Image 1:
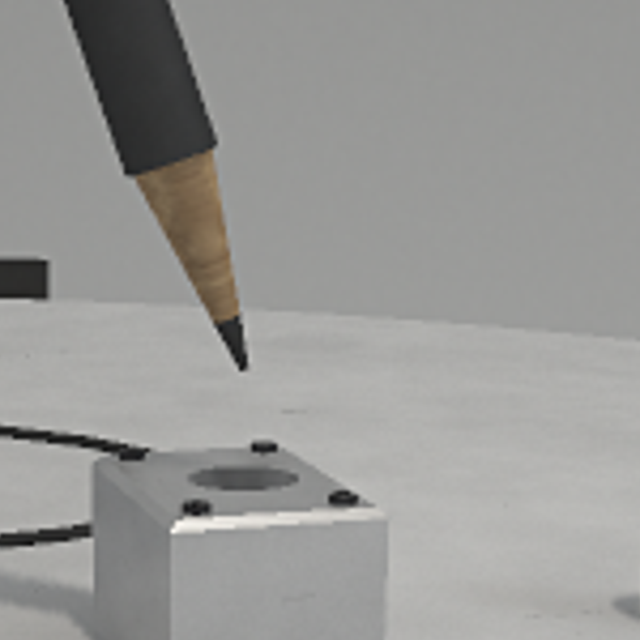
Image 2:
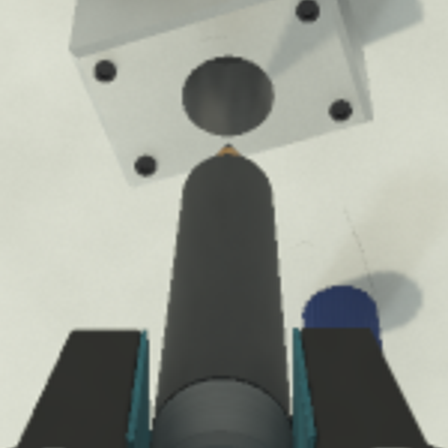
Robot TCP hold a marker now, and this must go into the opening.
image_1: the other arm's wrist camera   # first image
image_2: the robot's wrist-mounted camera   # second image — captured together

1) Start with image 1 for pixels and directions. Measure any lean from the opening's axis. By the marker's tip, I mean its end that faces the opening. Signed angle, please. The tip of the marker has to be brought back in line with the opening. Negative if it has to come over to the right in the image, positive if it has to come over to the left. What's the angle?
20°
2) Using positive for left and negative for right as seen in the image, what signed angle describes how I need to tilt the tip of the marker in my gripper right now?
20°
